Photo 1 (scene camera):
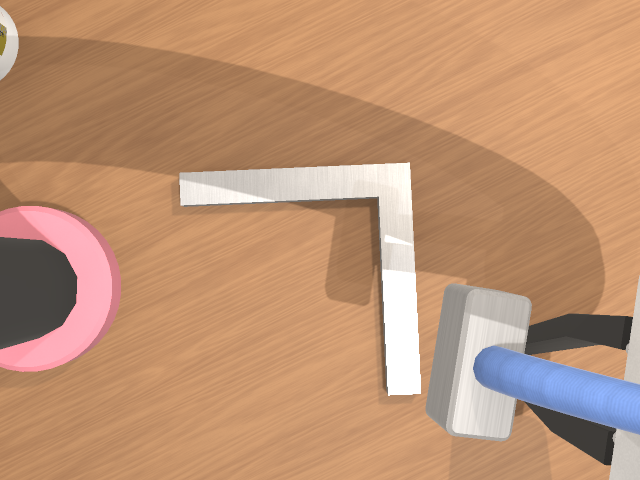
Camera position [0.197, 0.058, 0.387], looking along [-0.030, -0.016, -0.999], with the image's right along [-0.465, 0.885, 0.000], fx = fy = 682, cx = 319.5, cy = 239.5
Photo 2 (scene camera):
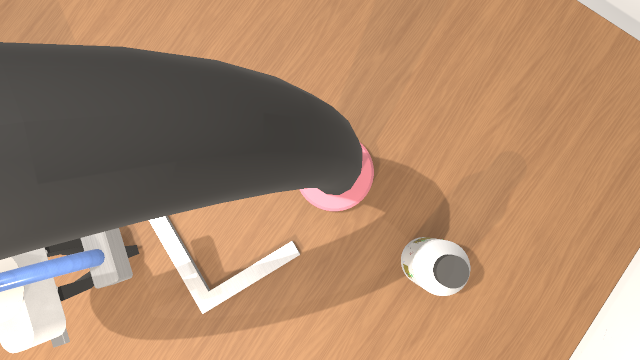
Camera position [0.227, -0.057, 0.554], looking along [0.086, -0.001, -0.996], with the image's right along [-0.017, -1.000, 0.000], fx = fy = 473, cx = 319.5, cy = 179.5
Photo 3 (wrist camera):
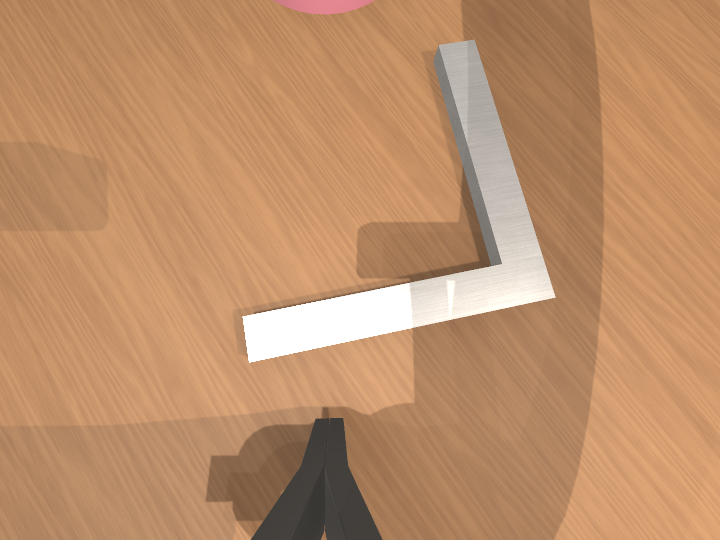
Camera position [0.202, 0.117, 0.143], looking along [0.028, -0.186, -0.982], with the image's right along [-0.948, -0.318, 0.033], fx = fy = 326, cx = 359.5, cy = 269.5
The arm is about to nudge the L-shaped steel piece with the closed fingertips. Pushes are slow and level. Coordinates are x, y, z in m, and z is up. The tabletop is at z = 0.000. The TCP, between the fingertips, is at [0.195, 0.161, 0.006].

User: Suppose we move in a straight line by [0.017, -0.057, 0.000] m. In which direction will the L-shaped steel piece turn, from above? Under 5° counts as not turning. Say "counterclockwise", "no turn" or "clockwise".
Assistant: clockwise

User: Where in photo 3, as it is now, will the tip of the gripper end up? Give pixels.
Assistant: [336, 292]

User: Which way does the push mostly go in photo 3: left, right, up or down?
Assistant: up

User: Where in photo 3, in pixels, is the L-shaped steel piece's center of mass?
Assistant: [440, 230]

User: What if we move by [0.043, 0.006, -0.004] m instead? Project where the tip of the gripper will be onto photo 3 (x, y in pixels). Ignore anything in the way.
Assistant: [222, 421]

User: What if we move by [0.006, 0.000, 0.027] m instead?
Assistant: [306, 469]

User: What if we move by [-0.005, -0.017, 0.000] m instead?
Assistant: [356, 405]

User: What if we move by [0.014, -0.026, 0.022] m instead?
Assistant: [311, 375]
